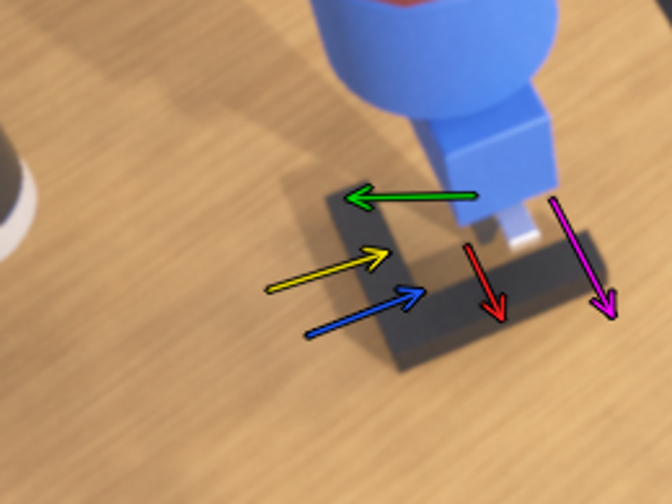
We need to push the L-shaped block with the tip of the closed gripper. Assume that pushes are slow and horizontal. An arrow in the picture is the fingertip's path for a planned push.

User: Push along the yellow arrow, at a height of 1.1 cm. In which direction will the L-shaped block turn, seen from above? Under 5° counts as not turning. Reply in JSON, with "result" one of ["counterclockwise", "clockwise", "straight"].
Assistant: {"result": "clockwise"}
